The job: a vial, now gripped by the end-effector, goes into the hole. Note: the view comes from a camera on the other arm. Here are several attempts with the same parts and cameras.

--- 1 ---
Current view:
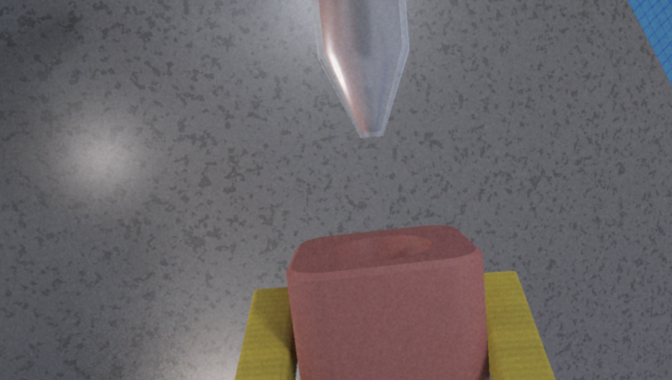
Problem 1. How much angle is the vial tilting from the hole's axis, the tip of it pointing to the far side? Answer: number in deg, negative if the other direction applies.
0
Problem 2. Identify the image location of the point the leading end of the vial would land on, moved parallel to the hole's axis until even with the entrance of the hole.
(382, 247)

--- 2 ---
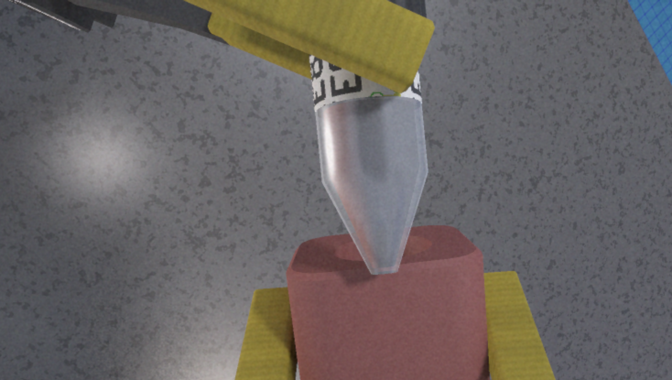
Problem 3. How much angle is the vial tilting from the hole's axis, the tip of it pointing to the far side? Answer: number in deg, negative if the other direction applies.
-10
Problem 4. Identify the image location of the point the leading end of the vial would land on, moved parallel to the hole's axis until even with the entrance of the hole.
(384, 275)

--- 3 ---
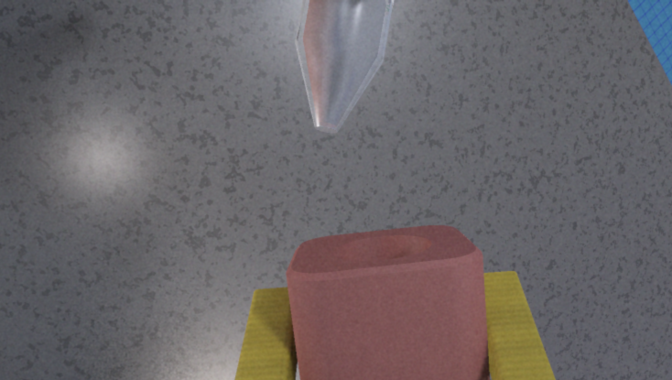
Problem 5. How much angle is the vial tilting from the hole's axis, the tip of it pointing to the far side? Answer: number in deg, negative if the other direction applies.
-14
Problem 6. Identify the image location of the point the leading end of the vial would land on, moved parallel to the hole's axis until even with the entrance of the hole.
(339, 251)

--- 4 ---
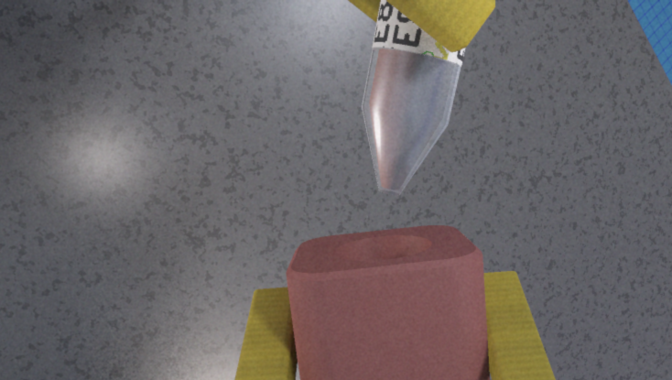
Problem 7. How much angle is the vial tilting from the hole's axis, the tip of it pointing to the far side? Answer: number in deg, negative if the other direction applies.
2
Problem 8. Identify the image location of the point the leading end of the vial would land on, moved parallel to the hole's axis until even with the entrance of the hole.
(393, 243)

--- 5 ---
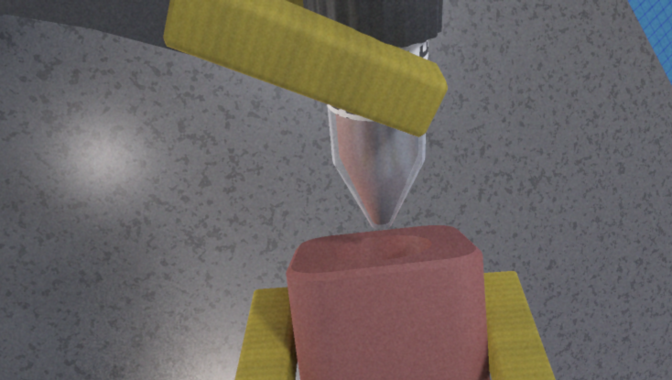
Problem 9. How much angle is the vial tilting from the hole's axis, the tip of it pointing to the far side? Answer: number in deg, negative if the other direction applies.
25
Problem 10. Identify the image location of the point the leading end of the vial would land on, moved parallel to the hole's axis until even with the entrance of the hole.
(383, 244)

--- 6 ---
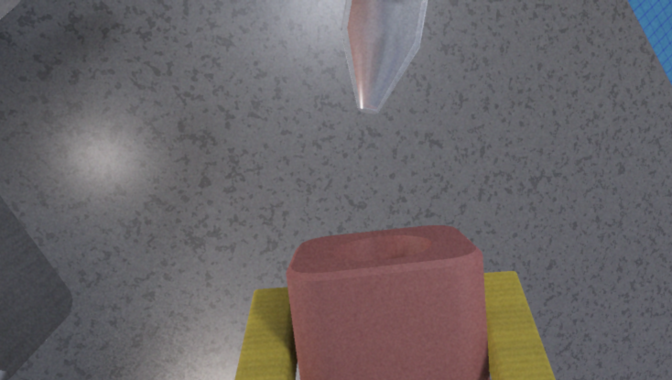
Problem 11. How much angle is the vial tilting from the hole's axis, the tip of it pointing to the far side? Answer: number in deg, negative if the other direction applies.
-10
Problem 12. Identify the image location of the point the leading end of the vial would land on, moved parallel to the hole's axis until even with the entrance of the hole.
(380, 235)

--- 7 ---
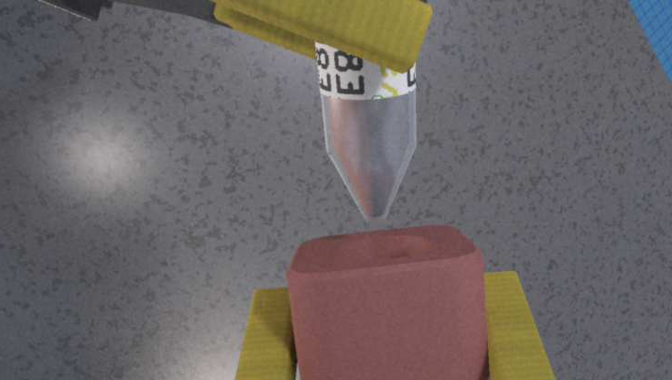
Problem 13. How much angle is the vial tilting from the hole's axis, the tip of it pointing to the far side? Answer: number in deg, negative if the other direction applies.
17
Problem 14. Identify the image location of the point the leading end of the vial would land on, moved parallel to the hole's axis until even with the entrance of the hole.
(377, 243)

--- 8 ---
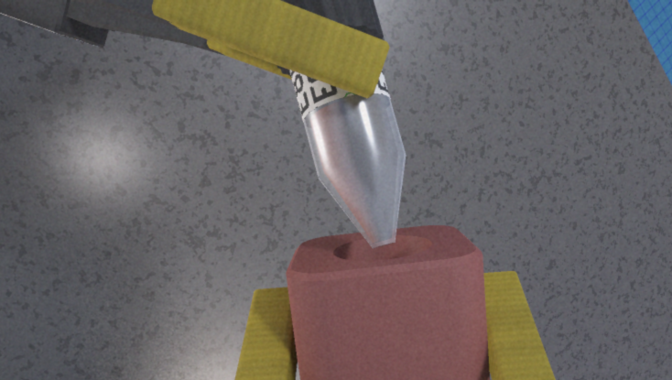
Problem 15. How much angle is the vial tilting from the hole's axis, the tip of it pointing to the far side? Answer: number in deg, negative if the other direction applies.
-16
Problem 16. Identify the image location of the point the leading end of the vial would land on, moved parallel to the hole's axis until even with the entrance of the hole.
(384, 255)
